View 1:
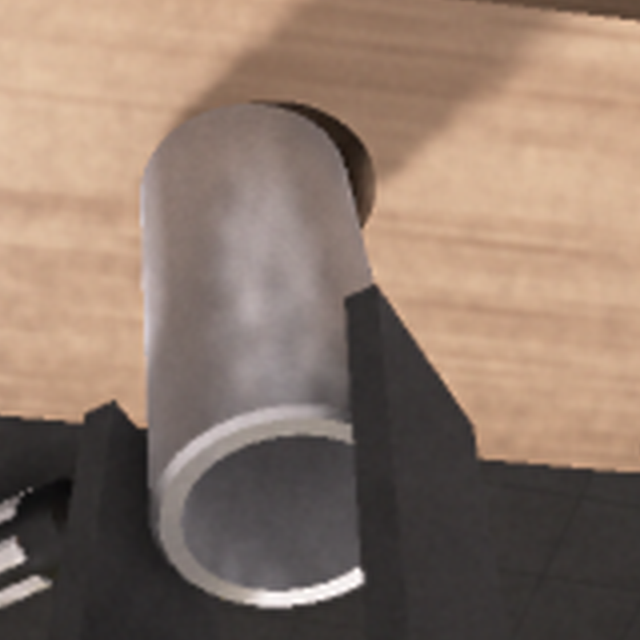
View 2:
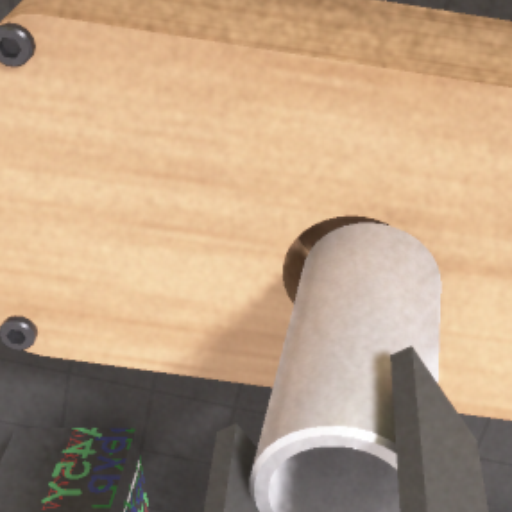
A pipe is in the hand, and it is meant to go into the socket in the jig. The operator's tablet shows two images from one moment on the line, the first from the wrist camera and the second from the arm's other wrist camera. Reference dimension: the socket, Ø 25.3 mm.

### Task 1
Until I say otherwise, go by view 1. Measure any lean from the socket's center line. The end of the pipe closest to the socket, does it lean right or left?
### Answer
It leans left.

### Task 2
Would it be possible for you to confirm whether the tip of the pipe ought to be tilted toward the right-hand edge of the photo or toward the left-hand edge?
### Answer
It ought to be tilted toward the right-hand edge.

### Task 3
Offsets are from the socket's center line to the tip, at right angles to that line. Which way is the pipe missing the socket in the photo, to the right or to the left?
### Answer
It's missing it to the left.

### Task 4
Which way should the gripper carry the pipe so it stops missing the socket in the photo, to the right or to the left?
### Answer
It should carry it to the right.

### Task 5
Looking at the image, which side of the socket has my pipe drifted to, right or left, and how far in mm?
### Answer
Left, 3 mm
